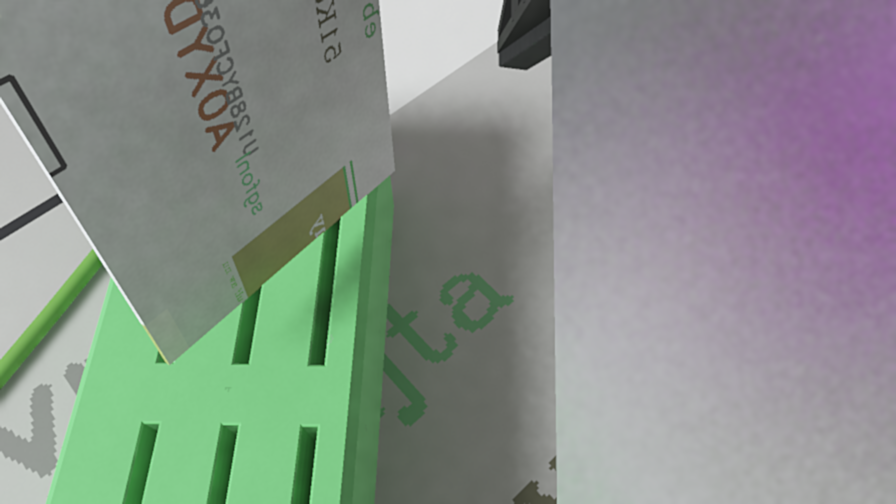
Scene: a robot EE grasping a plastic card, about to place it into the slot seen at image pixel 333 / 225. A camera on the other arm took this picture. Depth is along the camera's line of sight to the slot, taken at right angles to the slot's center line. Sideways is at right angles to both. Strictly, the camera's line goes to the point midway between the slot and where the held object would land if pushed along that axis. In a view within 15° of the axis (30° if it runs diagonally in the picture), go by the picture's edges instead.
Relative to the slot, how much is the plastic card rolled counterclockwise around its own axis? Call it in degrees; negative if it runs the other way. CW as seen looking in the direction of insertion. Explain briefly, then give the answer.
Across its bottom, its midline runs from (175, 358) to (388, 174)
Matched to the slot, that would run from (265, 386) to (317, 158)
So it's rolled about 35° clockwise
Answer: -35

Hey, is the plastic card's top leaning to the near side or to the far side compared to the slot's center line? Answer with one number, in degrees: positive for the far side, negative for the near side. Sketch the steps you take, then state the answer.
If it were straight, the plastic card would be seen about 30° from end-on
It's seen about 43° from end-on
Its top leans 43 - 30 = 13° to the far side, so its bottom points to the near side
Answer: +13

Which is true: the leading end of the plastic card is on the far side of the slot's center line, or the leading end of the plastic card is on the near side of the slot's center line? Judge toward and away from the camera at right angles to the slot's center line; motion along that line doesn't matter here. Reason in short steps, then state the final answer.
Bottom at (295, 255), slot at (333, 225)
Gap along the axis ≈ 8.5 mm
Pushed straight in, it lands at (304, 276)
Its miss has a component of 38.6 px to the near side
Scale that way ≈ 4.59 px/mm
Offset = 38.6 / 4.59 = 8.4 mm
Answer: Near side

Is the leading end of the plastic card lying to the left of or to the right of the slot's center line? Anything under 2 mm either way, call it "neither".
Left

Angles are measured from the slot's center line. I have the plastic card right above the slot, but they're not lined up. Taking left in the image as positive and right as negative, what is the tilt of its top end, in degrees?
-4°

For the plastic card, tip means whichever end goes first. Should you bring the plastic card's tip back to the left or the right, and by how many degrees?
The right, 4°
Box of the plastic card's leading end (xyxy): [173, 173, 390, 359]
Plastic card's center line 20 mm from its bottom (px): (270, 168)
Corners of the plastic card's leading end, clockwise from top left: (173, 356), (386, 173), (390, 175), (177, 359)
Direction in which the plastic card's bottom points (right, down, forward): [0.01, 0.66, 0.75]
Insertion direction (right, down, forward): [-0.01, 0.47, 0.89]
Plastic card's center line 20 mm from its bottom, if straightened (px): (267, 192)
